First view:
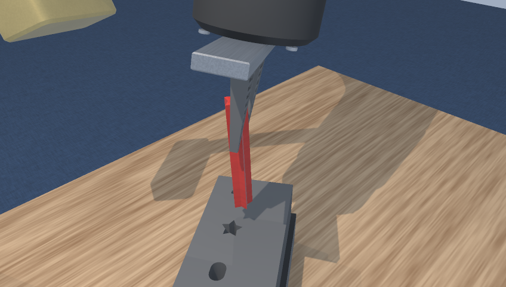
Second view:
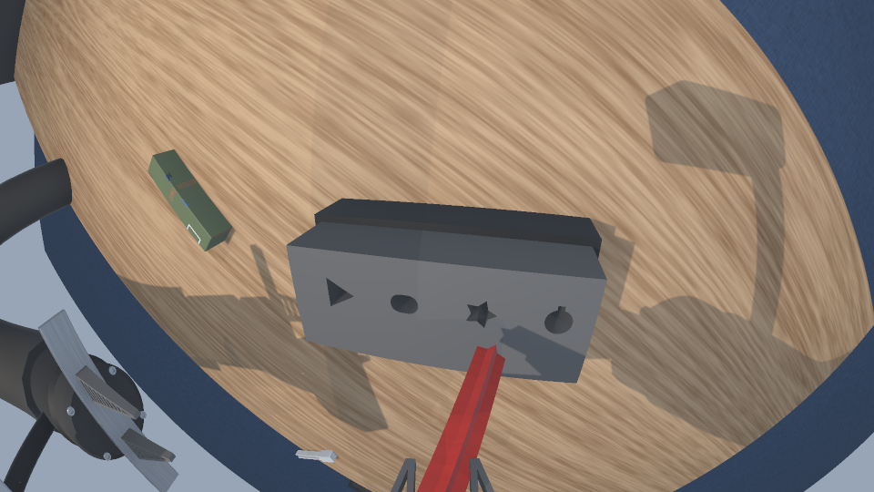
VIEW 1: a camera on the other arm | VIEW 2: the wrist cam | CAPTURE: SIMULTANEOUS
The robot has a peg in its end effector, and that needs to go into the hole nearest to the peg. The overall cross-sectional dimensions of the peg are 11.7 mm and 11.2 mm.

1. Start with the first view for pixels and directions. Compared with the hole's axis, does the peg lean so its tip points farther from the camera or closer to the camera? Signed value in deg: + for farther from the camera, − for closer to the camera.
5
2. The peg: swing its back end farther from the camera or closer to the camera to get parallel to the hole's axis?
farther
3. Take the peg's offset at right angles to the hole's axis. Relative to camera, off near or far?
Far
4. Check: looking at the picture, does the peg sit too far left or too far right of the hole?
Too far right
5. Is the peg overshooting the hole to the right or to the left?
right
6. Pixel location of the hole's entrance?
(231, 228)
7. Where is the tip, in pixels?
(242, 203)
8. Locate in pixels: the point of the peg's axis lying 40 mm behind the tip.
(239, 155)
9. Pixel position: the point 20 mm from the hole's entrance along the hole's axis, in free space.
(230, 205)
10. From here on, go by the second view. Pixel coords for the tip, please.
(489, 354)
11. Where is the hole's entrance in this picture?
(480, 314)
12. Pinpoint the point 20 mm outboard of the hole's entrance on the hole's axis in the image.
(473, 344)
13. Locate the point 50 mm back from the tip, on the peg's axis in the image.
(451, 463)
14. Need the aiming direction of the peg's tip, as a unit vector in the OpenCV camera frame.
[0.31, -0.37, 0.88]
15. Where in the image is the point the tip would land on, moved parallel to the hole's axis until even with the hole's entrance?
(493, 328)
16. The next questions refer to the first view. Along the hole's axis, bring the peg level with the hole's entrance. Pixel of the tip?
(243, 222)
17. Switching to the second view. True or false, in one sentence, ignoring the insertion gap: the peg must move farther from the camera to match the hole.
False, it must not move farther from the camera.
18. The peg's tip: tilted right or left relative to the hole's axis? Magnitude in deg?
right, 6°
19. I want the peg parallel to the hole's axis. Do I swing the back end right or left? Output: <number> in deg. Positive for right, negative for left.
6
